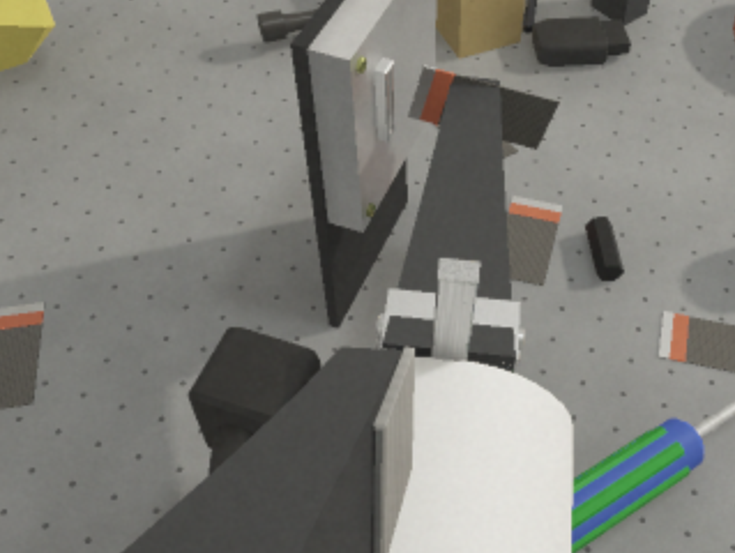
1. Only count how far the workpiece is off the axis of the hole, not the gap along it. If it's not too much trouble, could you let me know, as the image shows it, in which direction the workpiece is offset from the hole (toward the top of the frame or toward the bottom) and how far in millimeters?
Toward the top of the frame, 5.1 mm
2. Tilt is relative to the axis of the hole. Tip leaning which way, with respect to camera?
Toward the camera.
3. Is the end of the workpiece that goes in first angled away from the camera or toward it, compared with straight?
toward
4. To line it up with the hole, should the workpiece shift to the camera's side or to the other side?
the camera's side
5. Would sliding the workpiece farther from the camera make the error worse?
Yes
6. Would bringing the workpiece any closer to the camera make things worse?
No
